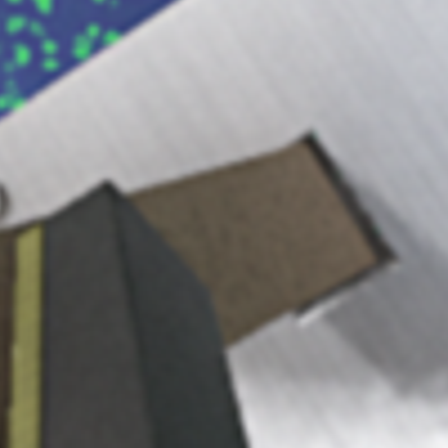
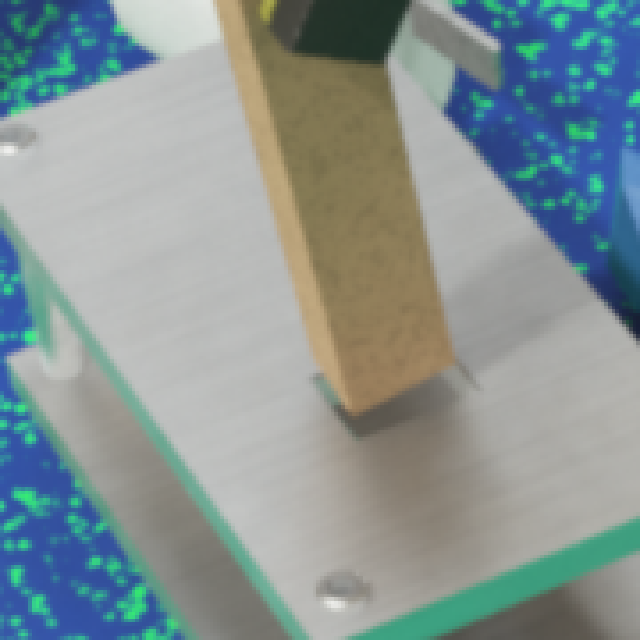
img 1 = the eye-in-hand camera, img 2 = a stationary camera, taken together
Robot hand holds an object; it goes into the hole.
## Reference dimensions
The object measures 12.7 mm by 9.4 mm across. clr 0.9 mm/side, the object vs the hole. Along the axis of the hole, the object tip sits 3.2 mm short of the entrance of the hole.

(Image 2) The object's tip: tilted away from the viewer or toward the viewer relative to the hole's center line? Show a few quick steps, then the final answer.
If it were straight, the object would be seen about 50° from end-on
It's seen about 41° from end-on
Its tail end leans 50 - 41 = 9° toward the viewer, so its tip points away from the viewer
=> away
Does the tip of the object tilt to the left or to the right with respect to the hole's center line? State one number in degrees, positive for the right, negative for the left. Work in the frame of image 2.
+4
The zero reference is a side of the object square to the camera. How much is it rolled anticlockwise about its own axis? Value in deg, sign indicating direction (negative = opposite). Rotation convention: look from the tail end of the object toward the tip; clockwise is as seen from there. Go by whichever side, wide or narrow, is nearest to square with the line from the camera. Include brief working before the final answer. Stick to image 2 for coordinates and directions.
Across its tip, its midline runs from (333, 387) to (436, 334)
Square to the camera, that would run from (327, 375) to (441, 346)
So it's rolled about 16° anticlockwise
=> +16
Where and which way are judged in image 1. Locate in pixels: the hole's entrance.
(305, 227)
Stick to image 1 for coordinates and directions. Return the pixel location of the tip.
(299, 225)
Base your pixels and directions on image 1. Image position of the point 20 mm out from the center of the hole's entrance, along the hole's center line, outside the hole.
(273, 272)
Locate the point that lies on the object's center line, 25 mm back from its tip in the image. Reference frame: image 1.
(201, 268)
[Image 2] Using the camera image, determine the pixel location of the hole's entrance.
(395, 383)
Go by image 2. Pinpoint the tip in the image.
(384, 361)
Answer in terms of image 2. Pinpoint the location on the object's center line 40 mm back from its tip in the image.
(317, 98)
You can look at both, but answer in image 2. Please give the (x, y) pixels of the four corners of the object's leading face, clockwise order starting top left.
(313, 359), (415, 306), (456, 363), (352, 416)
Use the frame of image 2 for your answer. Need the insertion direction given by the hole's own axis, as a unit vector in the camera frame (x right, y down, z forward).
[0.05, 0.60, 0.80]
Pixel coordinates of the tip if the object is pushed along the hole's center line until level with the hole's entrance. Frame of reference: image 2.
(387, 384)
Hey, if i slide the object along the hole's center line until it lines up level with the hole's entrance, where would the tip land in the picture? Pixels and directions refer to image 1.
(304, 218)
